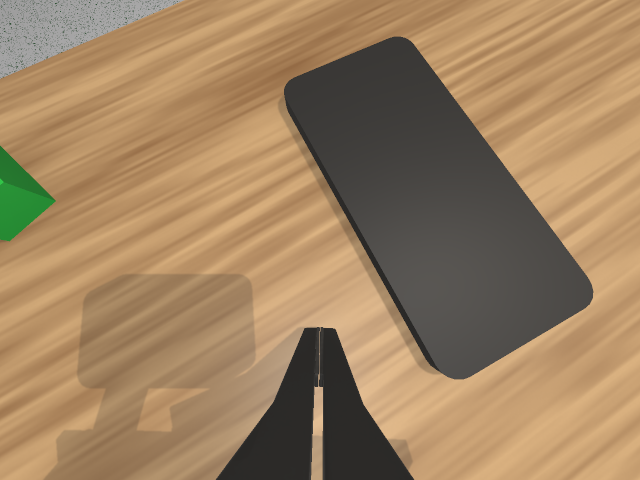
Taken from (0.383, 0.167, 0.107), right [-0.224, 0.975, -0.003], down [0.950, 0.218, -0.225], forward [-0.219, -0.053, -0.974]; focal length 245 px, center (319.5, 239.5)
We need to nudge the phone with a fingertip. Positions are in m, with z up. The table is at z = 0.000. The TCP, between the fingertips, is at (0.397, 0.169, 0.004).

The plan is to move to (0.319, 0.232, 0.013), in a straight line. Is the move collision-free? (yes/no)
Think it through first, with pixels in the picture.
Path of the gripper's tip: (319, 332) to (507, 178)
Height above the table: 0.004 m to 0.013 m
After 0.028 m, a finger hits the phone at (390, 283).
Answer: no
